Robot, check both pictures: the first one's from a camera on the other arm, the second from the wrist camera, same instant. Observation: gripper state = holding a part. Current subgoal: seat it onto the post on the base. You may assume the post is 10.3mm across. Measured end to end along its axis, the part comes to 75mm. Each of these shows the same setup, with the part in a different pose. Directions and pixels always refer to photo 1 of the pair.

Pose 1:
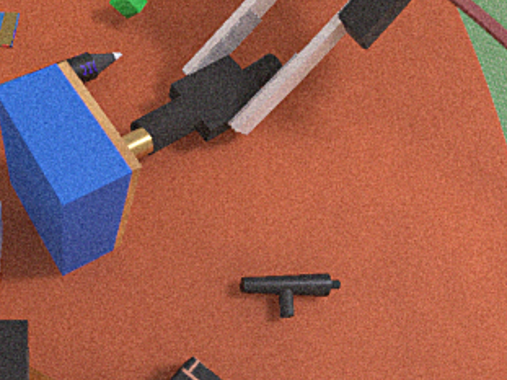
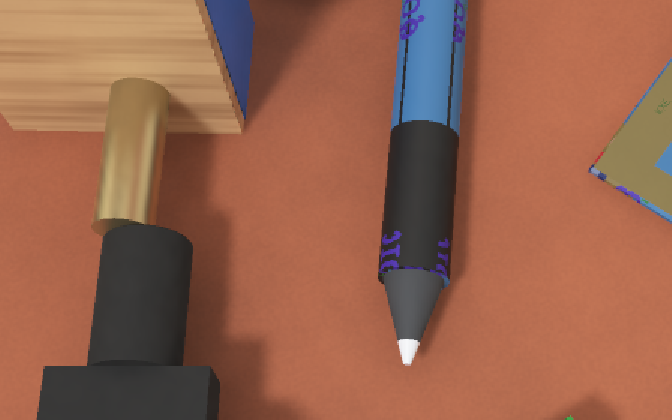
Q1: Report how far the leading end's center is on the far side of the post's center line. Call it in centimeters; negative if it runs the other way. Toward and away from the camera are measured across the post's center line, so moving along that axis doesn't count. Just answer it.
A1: +0.51

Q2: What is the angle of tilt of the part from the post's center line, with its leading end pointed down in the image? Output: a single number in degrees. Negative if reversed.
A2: +2

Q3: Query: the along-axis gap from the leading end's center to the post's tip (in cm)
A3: 0.05

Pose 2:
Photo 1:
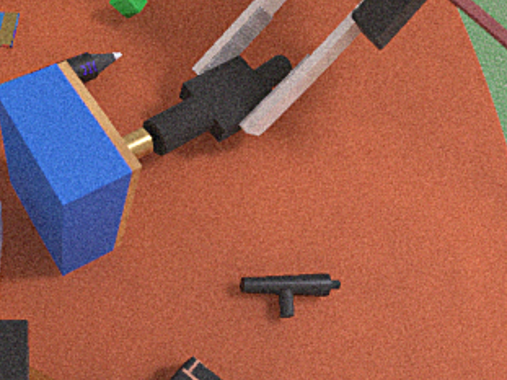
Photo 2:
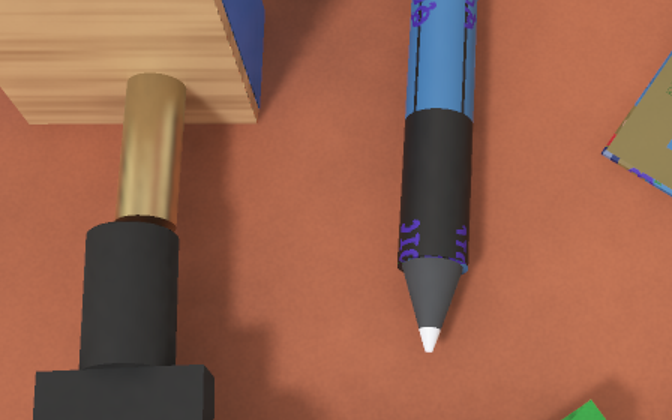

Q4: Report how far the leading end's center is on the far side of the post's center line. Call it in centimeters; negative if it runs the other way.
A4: -0.19

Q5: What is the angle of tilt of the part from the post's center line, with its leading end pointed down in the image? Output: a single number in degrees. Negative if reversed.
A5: +2

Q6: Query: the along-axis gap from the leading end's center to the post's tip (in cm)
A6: 0.25

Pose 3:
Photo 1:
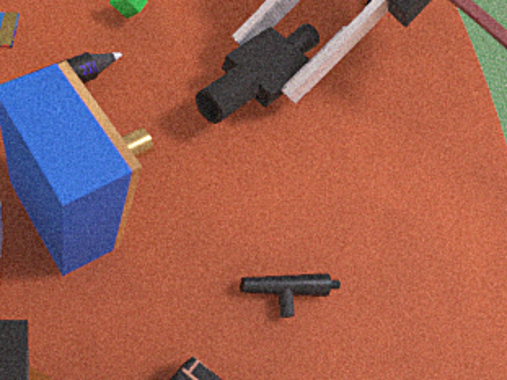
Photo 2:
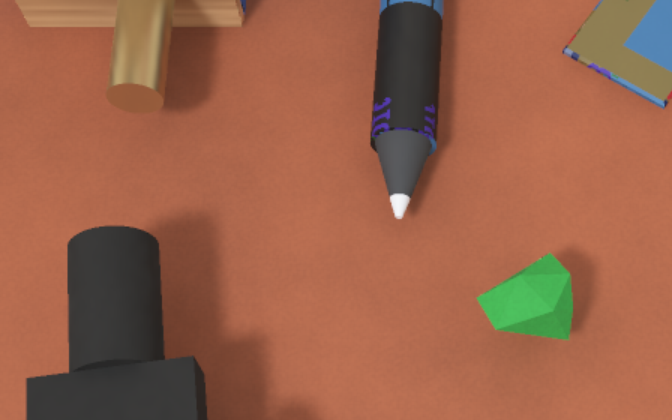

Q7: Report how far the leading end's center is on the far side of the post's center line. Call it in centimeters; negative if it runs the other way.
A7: -0.16

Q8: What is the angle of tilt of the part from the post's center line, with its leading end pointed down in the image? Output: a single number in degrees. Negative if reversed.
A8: +7

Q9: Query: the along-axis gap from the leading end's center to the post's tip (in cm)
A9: 3.06
